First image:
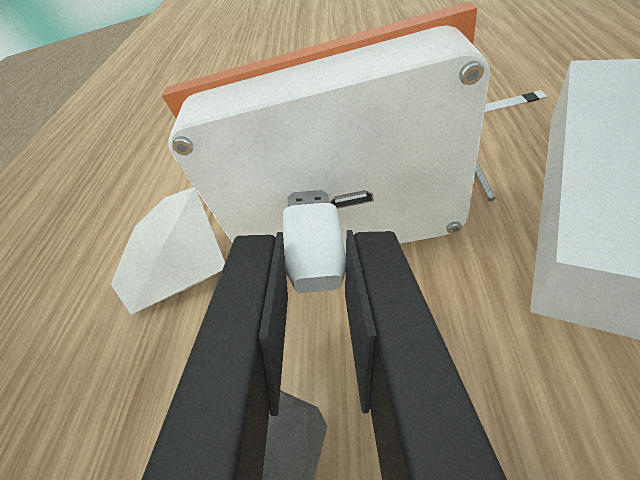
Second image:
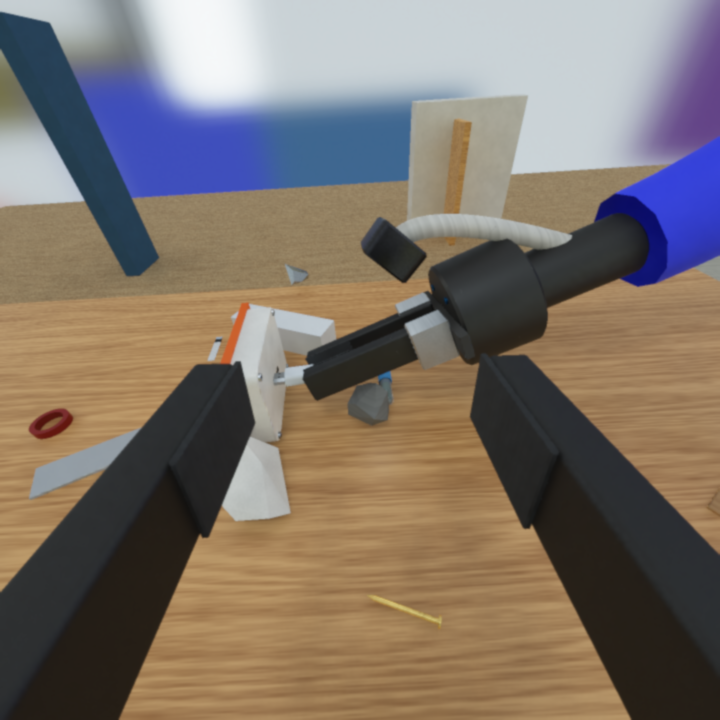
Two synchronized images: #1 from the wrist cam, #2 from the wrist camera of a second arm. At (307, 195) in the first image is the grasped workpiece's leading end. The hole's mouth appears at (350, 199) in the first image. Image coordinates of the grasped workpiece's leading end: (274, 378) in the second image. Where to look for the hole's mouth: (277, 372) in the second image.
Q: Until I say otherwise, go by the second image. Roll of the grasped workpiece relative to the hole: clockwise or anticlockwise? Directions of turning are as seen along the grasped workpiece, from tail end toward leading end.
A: clockwise

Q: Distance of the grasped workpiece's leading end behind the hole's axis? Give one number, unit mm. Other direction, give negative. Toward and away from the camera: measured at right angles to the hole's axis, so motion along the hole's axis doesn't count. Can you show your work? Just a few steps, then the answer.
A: The second image: leading end at (274, 378), hole at (277, 372)
The first image: leading end at (307, 195), hole at (350, 199)
Let g be the gap along the axis, d the offset away from the second image's camera, and s the offset downward in the second image
s ≈ 4.4 mm
In the second image it looks -2.7 mm out along the axis: 0.98 g + 0.21 d = -2.7
In the first image it looks -14.3 mm across the axis (right is positive): 0.77 d - 0.64 s = -14.3
Solving: g = 0.4 mm, d = -14.9 mm
=> -14.9

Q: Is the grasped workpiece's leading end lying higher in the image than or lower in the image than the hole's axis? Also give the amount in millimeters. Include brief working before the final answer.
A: Leading end at (274, 378), hole at (277, 372)
Gap along the axis ≈ 0.5 mm
Pushed straight in, it lands at (273, 378)
Its miss has a component of 5.5 px toward the bottom of the picture
Scale that way ≈ 1.24 px/mm
Offset = 5.5 / 1.24 = 4.4 mm
=> lower, 4.4 mm

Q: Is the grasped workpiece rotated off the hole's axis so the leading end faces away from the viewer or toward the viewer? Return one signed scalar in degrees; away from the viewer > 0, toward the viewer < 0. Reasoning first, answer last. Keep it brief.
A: If it were straight, the grasped workpiece would be seen about 77° from end-on
It's seen about 79° from end-on
Its tail end leans 79 - 77 = 2° away from the viewer, so its leading end points toward the viewer
=> -2
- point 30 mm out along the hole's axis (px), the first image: (363, 269)
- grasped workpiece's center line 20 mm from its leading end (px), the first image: (312, 239)
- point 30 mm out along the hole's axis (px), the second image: (313, 369)
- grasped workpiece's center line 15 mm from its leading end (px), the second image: (293, 376)
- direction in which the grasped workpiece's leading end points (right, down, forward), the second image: [-0.99, 0.13, -0.08]
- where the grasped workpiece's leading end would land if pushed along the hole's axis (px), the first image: (307, 194)

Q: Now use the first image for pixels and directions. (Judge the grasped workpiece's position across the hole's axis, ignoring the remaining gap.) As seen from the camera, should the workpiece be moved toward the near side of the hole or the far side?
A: far

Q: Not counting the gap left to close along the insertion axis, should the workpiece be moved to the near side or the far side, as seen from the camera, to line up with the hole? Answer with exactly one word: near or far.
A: far
